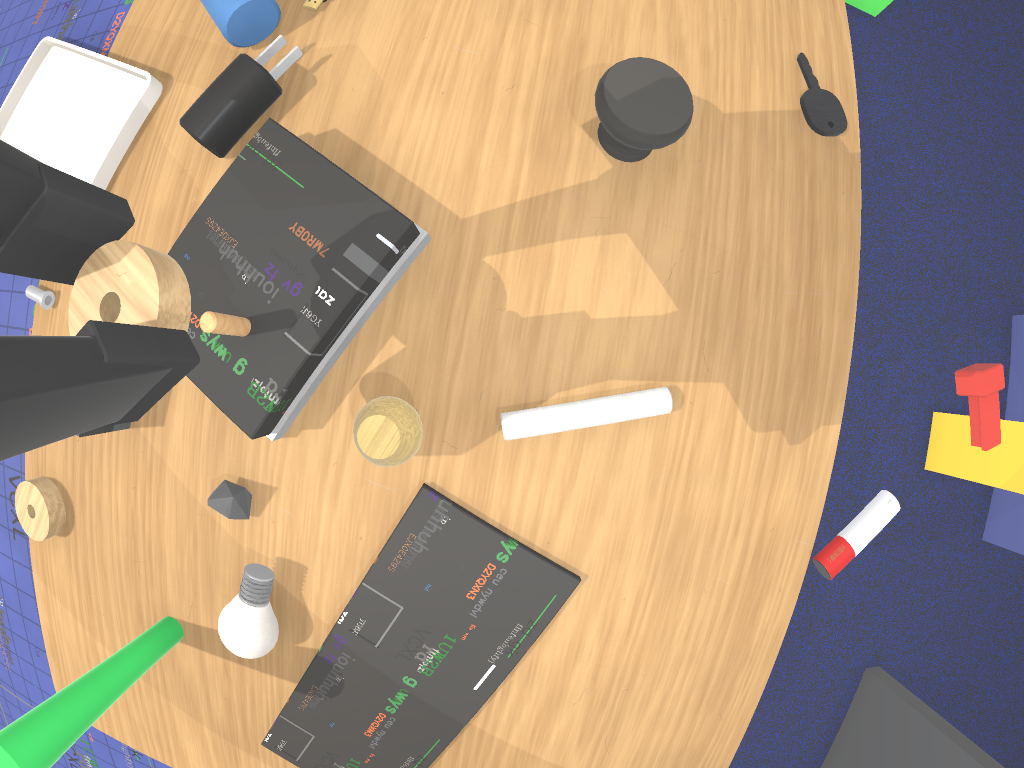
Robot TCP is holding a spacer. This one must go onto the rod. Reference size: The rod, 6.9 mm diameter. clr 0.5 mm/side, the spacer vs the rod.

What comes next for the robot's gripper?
It's lined up and straight, so push it straight on.
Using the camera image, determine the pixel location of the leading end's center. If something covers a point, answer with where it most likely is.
(144,312)
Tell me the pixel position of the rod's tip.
(206,321)
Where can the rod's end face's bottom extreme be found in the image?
(205,330)
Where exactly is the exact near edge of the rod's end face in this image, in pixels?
(213,322)
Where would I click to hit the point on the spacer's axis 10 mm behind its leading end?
(120,309)
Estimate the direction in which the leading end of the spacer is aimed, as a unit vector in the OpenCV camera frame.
[-0.01, -0.03, 1.00]
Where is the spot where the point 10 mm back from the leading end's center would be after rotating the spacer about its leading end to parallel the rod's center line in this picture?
(120,309)
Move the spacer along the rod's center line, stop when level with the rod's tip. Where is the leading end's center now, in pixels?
(206,321)
